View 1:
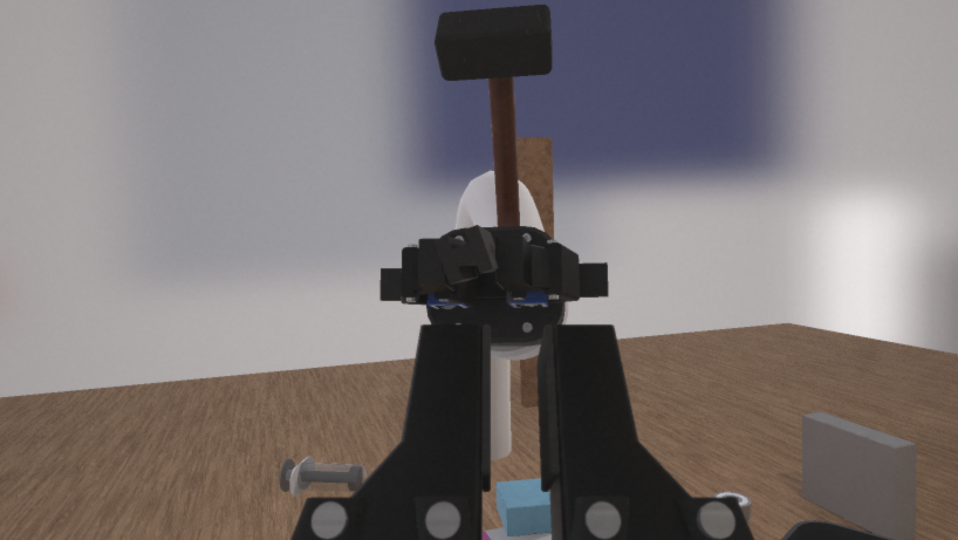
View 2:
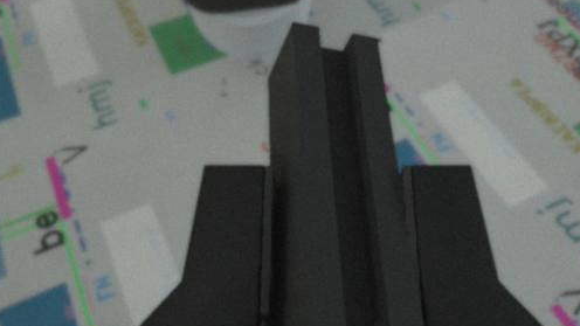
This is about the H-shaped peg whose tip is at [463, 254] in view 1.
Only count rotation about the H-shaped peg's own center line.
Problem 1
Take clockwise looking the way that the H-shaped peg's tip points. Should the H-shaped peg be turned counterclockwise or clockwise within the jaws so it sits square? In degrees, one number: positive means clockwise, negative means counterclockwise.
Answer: -18
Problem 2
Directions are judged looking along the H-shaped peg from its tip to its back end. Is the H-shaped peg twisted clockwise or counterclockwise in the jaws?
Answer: counterclockwise
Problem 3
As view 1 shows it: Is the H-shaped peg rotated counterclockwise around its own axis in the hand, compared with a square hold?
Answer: yes
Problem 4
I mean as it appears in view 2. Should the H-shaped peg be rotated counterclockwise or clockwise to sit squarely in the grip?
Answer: counterclockwise
